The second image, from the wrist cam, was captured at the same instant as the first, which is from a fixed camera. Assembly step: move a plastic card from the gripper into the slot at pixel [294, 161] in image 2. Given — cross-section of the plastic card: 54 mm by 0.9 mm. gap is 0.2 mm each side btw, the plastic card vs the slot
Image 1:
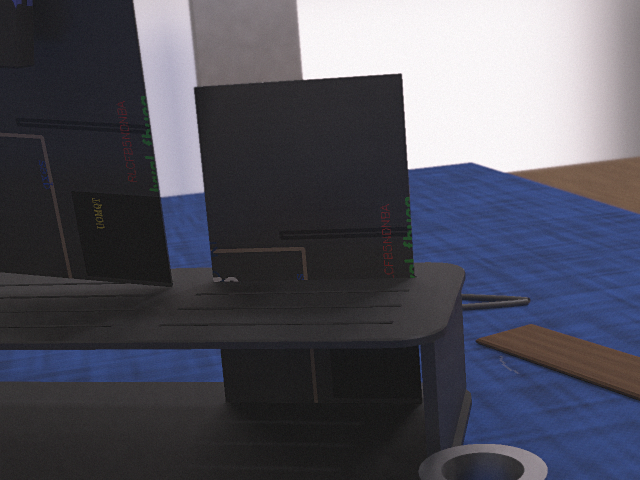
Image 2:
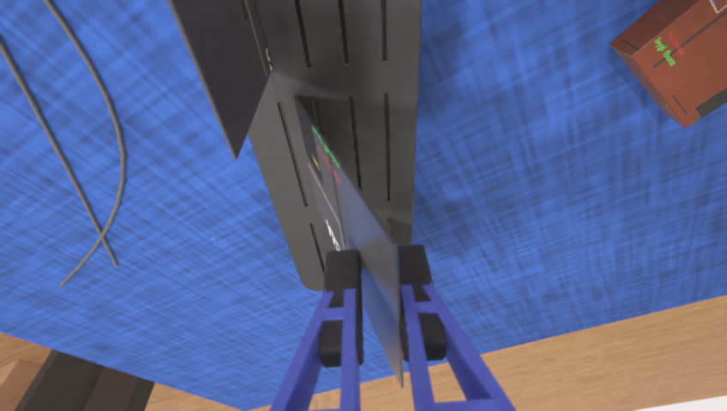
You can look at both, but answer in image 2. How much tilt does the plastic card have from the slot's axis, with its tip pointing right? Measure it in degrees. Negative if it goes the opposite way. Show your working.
Tip at (308, 159)
50 mm back along its center line: (347, 233)
If it were straight, that would be at (294, 256)
The difference has a component of 46.5 px right
At about 3.3 px/mm, that's 46.5 / 3.3 = 14.1 mm
Its tail end leans asin(14.1 / 50) = 16° that way, so its tip points left
Final answer: -16
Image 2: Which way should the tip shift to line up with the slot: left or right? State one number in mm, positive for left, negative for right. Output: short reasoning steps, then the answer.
Tip at (308, 159), slot at (294, 161)
Gap along the axis ≈ 3.2 mm
Pushed straight in, it lands at (308, 154)
Its miss has a component of 12.6 px right
Scale that way ≈ 2.41 px/mm
Offset = 12.6 / 2.41 = 5.2 mm
Final answer: 5.2
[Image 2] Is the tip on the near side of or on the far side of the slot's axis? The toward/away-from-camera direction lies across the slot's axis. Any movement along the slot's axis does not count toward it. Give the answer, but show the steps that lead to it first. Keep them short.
Image 2: tip at (308, 159), slot at (294, 161)
Image 1: tip at (76, 278), slot at (78, 283)
Let g be the gap along the axis, d the offset away from image 2's camera, and s the offset to the right in image 2
s ≈ 5.2 mm
In image 2 it looks -2.1 mm out along the axis: 0.61 g + 0.79 d - 0.02 s = -2.1
In image 1 it looks 1.5 mm out along the axis: 0.97 g + 0.16 d - 0.16 s = 1.5
Solving: g = 3.2 mm, d = -5.0 mm
Final answer: Near side
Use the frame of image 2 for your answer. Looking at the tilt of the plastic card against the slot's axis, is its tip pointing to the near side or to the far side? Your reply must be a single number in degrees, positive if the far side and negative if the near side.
13
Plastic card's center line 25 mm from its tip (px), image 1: (60, 198)
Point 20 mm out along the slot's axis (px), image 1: (69, 212)
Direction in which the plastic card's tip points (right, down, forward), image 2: [-0.36, -0.55, 0.76]
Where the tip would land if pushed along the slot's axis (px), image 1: (78, 289)
